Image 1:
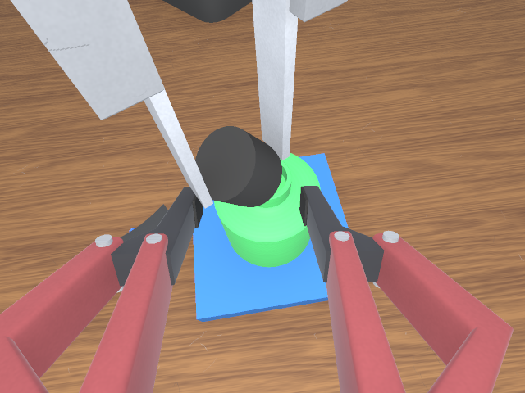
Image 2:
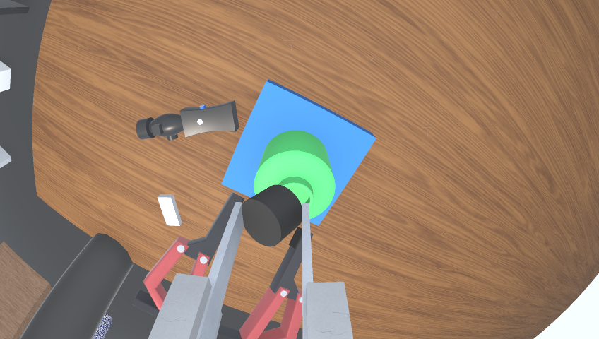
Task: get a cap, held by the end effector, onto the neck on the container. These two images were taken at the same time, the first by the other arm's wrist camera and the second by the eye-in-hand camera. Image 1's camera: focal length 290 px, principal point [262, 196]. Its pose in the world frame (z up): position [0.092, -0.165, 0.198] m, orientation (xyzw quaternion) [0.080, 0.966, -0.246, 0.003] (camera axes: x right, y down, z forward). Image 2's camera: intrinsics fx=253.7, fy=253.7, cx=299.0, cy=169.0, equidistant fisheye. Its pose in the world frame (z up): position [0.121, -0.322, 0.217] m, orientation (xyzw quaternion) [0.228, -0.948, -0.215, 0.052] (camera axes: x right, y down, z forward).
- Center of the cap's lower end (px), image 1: [252, 174]
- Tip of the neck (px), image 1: [265, 176]
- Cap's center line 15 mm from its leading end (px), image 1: [233, 167]
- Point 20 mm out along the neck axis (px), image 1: [264, 151]
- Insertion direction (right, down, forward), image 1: [0.05, 0.48, 0.88]
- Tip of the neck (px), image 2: [294, 200]
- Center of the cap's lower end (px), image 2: [282, 207]
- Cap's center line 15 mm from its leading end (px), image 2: [267, 218]
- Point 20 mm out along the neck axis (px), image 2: [293, 218]
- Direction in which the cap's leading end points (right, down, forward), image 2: [0.54, -0.32, 0.78]
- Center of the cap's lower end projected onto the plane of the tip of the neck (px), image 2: [283, 199]
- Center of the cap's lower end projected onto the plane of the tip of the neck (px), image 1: [254, 183]
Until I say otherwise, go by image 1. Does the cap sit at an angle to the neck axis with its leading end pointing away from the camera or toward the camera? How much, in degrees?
16° away
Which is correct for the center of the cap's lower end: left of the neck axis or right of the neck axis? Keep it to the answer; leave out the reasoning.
Left
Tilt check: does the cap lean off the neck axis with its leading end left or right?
Right
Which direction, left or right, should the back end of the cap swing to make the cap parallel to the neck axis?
Right
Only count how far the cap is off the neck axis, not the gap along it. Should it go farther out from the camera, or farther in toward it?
Farther out from the camera, 3 mm.
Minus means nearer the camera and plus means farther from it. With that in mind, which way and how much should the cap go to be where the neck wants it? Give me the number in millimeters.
+3 mm
